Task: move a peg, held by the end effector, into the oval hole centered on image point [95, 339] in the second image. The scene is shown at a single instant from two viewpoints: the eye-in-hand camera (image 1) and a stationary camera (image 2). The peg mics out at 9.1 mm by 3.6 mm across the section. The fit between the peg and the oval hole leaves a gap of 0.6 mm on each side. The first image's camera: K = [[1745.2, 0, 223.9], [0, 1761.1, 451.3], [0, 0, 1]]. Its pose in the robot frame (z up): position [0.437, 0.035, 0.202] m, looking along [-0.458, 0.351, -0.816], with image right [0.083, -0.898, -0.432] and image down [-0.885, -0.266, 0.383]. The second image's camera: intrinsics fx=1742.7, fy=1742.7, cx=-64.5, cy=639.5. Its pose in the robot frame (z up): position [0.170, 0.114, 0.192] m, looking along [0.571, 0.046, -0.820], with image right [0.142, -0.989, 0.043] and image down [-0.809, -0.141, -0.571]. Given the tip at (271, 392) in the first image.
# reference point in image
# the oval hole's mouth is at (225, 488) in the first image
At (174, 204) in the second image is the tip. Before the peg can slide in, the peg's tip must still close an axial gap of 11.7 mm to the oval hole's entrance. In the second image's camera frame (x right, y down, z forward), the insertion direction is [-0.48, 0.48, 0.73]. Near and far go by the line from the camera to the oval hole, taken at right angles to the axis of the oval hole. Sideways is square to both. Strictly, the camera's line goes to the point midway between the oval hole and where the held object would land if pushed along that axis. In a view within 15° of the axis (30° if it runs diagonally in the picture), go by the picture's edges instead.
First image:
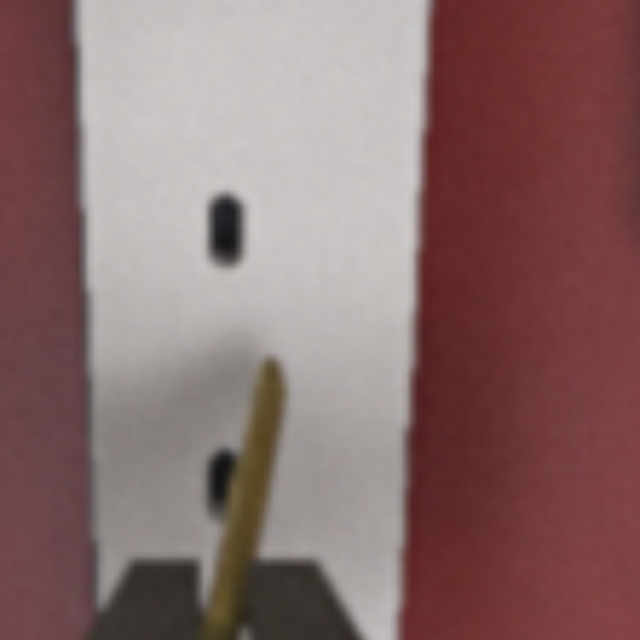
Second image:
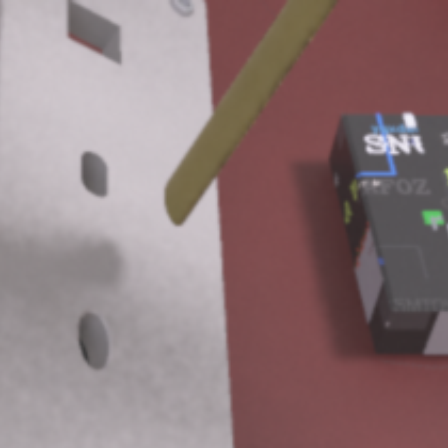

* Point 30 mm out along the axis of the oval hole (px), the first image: (228, 613)
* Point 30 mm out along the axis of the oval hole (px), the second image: (233, 184)
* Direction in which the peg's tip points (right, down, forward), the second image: [-0.38, 0.52, 0.77]
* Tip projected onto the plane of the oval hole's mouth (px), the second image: (125, 260)
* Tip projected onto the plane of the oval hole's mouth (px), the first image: (267, 353)
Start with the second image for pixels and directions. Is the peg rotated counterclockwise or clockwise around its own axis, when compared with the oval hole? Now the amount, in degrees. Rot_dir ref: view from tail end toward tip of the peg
0°
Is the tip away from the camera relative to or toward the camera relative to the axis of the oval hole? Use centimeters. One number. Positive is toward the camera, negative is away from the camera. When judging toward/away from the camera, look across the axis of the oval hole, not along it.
-1.8
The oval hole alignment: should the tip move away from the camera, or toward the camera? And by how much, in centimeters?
Toward, 1.8 cm
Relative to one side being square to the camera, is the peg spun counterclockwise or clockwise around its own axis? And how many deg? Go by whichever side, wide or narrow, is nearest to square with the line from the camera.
Counterclockwise, 24°
